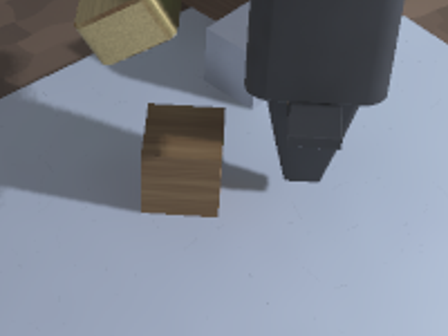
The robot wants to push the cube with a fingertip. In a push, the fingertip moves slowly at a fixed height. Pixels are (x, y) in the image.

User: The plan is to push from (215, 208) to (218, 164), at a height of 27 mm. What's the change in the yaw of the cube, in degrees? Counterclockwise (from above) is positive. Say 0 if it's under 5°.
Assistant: 15
